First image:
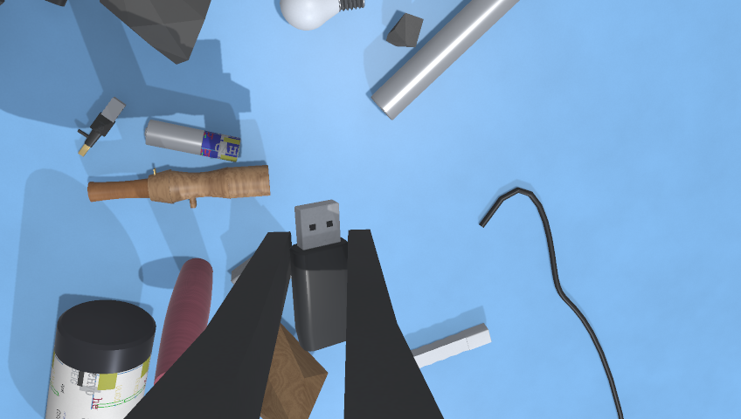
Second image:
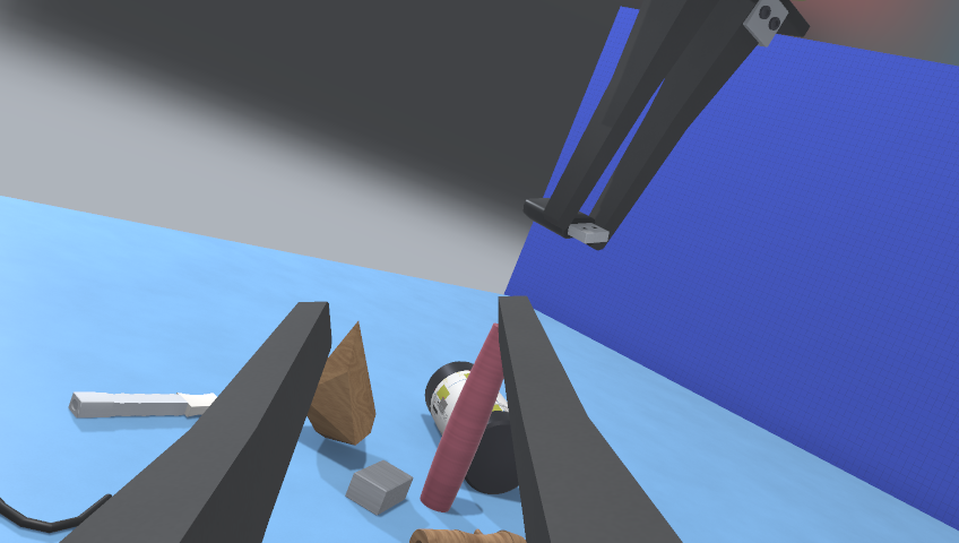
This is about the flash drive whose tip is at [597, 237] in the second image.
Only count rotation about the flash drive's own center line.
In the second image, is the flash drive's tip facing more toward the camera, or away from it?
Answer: Toward
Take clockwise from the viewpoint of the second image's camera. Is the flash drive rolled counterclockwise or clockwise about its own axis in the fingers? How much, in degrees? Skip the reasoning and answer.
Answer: Counterclockwise, 28°
